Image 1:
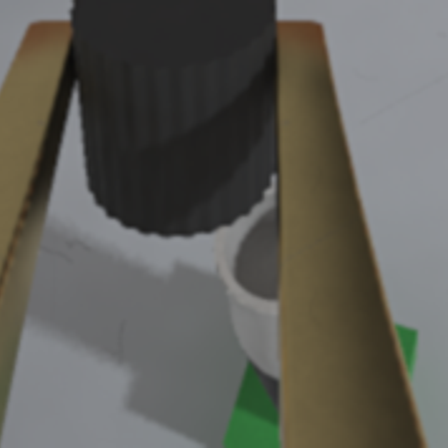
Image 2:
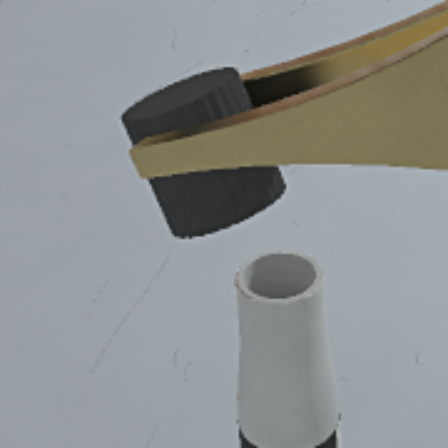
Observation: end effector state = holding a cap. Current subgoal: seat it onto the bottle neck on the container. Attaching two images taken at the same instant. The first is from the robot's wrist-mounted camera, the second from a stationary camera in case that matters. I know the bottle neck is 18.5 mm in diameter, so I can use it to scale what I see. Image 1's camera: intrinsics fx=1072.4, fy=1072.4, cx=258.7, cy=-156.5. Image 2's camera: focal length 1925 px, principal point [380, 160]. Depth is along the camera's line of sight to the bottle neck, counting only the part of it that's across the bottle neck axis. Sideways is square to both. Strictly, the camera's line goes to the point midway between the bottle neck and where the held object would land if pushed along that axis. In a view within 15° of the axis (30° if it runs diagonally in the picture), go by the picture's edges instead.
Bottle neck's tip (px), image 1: [276, 245]
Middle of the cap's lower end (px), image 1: [181, 164]
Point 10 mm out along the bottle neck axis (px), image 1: [269, 223]
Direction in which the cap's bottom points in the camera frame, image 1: [0.00, 0.89, 0.45]
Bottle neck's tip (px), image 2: [279, 275]
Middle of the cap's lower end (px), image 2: [229, 209]
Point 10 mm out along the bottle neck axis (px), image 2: [277, 237]
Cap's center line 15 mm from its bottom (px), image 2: [199, 141]
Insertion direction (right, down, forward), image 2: [0.02, 0.82, 0.58]
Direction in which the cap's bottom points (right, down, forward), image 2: [0.36, 0.89, 0.26]
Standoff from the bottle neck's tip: 23 mm
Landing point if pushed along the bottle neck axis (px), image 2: [236, 297]
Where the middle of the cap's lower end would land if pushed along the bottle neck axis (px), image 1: [206, 218]
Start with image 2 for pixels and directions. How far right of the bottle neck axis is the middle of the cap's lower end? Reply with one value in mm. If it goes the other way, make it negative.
-9
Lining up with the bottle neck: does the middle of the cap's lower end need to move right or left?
Right
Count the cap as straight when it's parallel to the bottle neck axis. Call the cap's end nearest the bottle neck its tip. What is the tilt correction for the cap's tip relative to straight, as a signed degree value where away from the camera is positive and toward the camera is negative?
+21°
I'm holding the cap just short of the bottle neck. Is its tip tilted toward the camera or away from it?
Toward the camera.
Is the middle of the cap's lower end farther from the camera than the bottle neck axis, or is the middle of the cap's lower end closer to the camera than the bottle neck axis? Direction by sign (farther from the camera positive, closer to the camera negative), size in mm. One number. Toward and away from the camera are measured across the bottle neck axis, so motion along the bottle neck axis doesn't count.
-6
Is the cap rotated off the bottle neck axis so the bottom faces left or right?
Right
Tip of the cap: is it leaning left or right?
Right.
